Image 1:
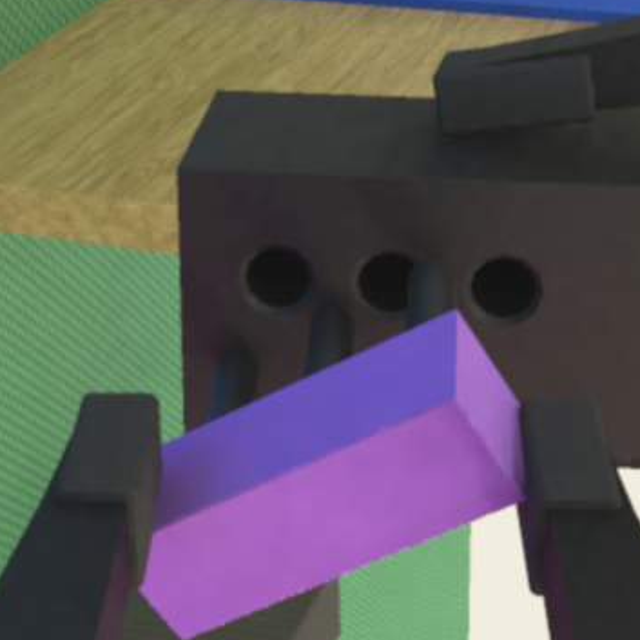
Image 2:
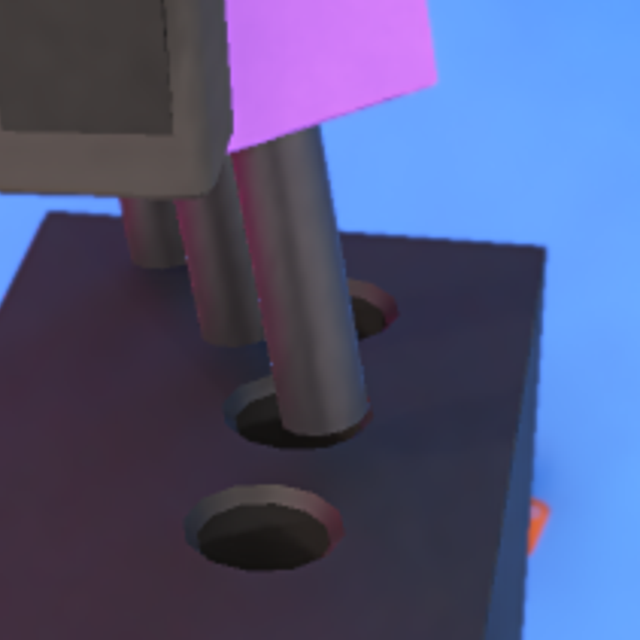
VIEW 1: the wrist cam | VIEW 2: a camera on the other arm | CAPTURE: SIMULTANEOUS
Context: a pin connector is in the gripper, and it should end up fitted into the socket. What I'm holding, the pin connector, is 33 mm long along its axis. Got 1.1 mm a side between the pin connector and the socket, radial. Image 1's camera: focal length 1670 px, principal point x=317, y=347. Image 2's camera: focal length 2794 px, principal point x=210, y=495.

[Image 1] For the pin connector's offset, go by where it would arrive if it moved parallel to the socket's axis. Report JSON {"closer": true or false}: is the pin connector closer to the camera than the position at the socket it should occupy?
{"closer": false}
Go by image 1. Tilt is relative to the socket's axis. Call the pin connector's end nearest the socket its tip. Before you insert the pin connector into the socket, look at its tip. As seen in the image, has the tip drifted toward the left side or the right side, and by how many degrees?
The left side, 2 degrees
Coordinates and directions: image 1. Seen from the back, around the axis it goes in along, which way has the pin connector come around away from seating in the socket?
Counterclockwise
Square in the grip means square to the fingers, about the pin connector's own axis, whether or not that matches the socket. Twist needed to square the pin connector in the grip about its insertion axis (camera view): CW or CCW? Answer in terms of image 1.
CW
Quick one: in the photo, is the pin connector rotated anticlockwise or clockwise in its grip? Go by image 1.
It's rotated anticlockwise in its grip.
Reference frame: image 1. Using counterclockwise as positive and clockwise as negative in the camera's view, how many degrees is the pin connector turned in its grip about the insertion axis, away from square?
+32°
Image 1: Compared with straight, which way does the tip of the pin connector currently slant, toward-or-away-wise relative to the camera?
Toward the camera
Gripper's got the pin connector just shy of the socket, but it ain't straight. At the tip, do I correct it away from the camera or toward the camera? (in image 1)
Away
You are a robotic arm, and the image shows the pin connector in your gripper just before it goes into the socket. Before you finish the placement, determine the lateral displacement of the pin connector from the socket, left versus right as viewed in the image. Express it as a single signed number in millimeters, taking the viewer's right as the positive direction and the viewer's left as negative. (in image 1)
-5 mm
